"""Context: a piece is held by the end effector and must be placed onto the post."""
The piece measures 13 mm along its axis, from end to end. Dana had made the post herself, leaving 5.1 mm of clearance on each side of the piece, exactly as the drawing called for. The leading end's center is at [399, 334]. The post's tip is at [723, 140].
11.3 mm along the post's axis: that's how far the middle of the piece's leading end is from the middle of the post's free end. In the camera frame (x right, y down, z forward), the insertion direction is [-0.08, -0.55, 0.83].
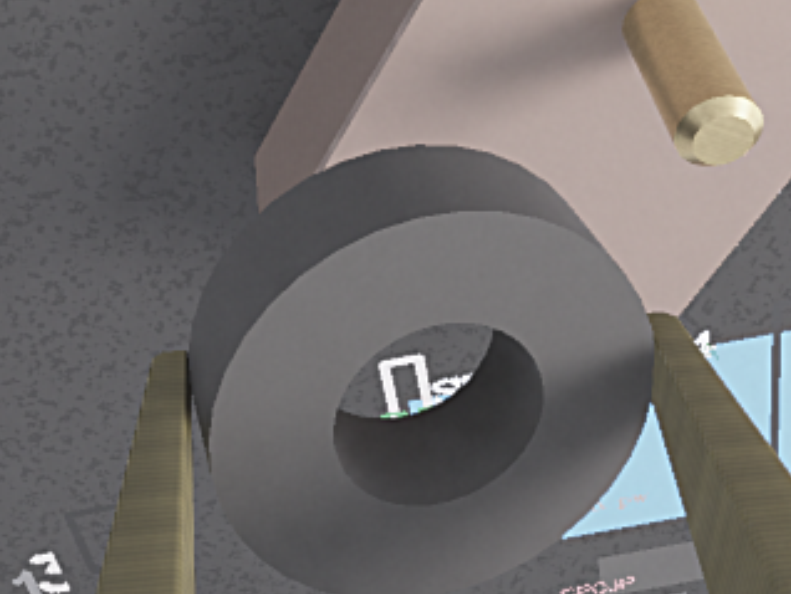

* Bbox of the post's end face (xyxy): [692, 116, 754, 164]
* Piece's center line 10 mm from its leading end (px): [431, 398]
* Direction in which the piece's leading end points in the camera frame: [-0.23, -0.36, 0.90]
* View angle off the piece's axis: 38.6°
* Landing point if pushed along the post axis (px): [384, 251]
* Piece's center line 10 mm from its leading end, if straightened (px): [414, 418]
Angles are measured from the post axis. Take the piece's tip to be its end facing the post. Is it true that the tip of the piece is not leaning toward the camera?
Yes
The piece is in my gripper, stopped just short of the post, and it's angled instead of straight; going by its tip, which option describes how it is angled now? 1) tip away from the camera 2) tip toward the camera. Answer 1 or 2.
1
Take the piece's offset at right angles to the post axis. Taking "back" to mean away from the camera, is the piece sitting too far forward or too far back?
too far back
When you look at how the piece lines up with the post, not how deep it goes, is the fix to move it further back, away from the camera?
No
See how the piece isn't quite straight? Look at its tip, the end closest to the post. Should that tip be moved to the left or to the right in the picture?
Right
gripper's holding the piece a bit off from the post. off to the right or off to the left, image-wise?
to the left
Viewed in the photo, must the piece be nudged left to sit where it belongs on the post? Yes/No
No
